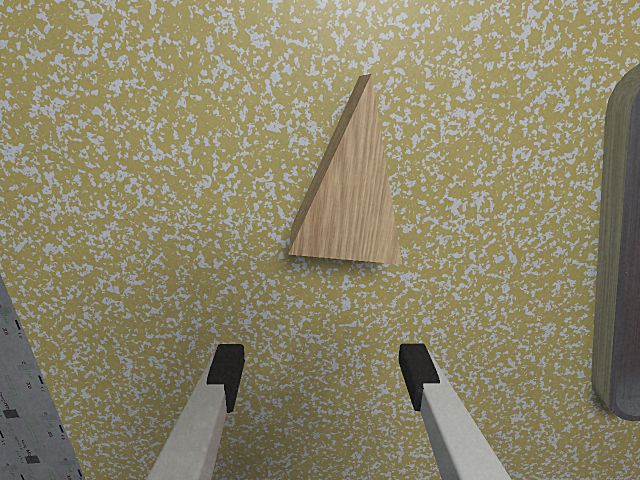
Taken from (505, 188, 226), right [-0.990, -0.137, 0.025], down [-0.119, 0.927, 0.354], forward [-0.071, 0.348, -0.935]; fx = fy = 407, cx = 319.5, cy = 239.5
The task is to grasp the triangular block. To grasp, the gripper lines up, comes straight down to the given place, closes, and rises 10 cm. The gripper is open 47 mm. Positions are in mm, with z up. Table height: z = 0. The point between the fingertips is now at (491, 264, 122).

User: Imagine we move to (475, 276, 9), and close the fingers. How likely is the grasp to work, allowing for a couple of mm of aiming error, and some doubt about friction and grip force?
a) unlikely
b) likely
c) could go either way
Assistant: a

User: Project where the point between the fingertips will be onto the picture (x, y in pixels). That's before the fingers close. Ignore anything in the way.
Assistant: (340, 253)
